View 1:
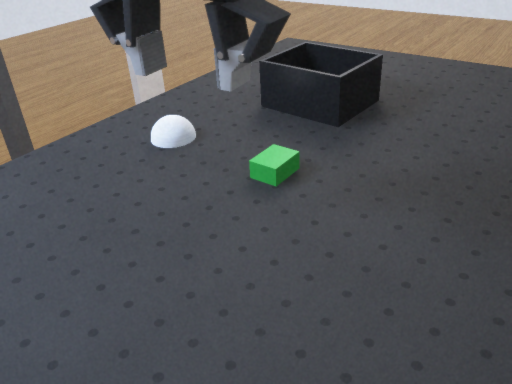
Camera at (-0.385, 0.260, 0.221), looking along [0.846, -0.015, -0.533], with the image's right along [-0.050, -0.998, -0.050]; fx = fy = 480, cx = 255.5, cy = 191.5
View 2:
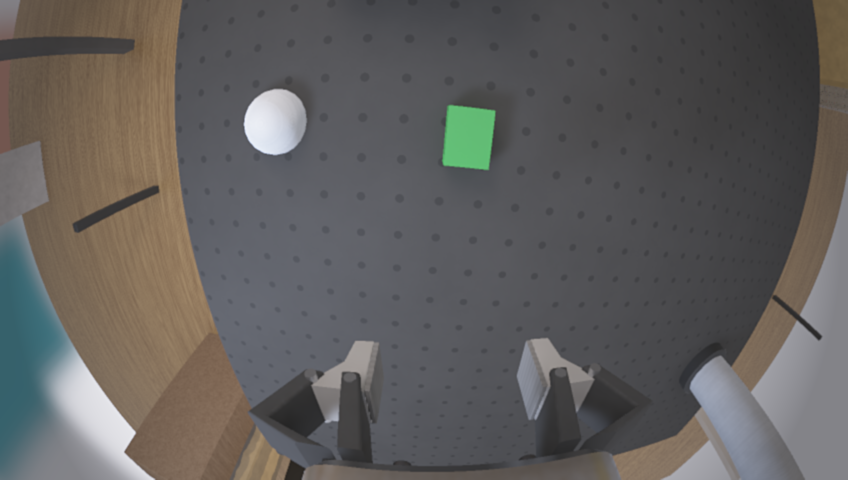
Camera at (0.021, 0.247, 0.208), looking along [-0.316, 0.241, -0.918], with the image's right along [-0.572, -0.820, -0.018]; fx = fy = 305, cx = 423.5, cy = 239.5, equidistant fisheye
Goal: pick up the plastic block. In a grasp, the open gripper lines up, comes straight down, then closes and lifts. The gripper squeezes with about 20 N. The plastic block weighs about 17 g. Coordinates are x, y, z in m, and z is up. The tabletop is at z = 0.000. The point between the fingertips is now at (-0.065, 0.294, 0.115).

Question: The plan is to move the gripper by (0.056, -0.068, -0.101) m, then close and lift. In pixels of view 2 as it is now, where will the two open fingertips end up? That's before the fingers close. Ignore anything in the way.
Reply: (434, 134) and (529, 138)

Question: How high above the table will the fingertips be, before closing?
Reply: 0.014 m

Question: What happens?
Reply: It's held firmly, and lifts cleanly.

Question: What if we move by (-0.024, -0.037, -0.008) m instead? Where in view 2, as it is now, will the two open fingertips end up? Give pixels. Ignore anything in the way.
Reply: (481, 347) and (599, 337)

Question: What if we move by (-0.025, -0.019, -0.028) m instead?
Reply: (447, 336) and (556, 331)

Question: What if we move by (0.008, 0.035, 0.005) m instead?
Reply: (313, 381) and (445, 388)

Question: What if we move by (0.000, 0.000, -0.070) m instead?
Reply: (396, 279) and (493, 278)

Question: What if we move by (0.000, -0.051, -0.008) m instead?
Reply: (483, 296) and (612, 290)

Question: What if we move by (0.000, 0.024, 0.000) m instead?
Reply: (343, 378) and (473, 381)

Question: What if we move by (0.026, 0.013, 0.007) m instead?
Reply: (316, 344) and (469, 349)
